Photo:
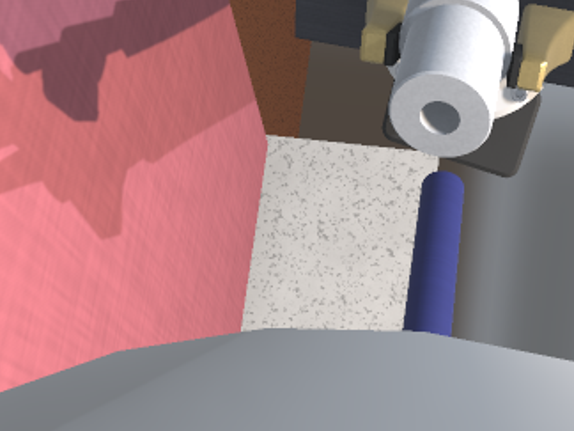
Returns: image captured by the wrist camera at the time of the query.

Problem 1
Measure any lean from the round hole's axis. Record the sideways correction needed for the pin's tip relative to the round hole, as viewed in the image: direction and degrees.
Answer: Right, 4°

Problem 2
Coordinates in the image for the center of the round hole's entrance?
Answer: (439, 118)

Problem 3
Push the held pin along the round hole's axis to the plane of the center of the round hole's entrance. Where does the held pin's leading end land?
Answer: (458, 109)

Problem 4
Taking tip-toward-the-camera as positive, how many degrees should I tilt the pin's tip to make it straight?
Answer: 4 degrees

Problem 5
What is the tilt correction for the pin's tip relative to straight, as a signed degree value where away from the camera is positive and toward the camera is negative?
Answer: -4°

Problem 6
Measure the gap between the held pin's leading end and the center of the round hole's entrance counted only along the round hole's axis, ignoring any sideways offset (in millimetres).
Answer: 18.3 mm

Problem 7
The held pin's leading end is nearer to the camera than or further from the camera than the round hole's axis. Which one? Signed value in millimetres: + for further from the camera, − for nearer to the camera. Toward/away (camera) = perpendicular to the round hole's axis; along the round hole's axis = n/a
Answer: -3.0

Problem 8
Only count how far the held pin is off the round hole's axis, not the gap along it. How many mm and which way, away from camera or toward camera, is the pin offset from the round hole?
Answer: 3.0 mm toward the camera.

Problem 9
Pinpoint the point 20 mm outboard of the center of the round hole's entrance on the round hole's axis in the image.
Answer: (422, 198)

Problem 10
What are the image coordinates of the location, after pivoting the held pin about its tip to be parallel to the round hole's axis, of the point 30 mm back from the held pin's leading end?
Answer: (413, 329)

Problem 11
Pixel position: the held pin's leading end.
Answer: (443, 183)
